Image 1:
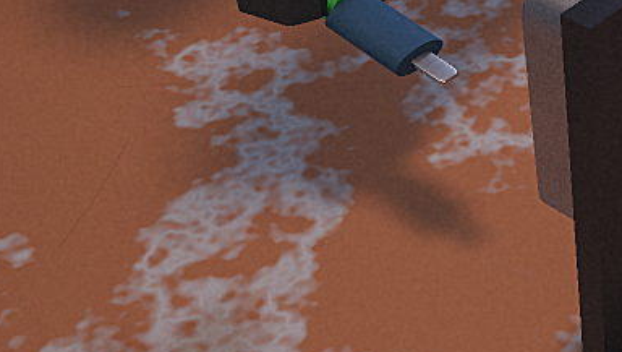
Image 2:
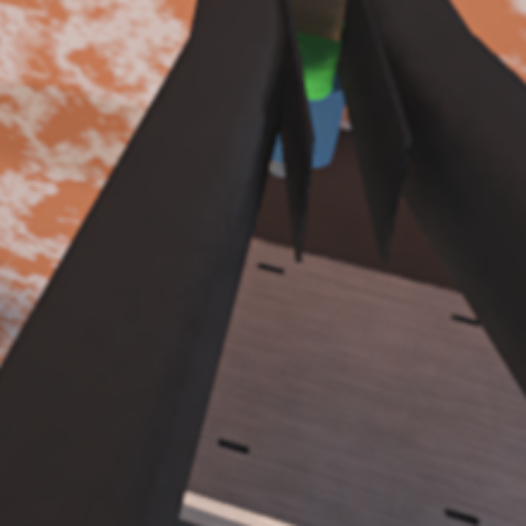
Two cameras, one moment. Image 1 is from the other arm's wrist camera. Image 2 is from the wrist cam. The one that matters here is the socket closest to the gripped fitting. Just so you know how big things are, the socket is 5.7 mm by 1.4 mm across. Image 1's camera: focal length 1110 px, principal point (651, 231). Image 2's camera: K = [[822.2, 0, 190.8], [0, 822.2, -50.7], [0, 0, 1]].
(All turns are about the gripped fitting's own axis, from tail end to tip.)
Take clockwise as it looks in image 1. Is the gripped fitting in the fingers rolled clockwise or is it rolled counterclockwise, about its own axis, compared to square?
counterclockwise
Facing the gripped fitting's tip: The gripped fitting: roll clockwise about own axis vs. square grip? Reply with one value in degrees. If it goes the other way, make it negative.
-16
